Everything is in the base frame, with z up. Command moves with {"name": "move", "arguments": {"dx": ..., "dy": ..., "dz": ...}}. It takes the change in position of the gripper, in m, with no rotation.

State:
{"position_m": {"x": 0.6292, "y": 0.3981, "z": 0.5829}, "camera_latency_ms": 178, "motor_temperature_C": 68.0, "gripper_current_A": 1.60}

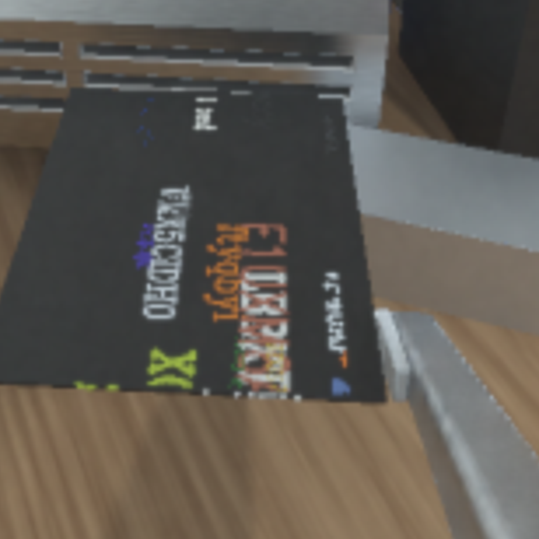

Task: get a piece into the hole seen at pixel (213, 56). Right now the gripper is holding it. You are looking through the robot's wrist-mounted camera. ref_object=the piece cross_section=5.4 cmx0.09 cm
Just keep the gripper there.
{"name": "move", "arguments": {"dx": 0.0000, "dy": 0.0000, "dz": 0.0000}}
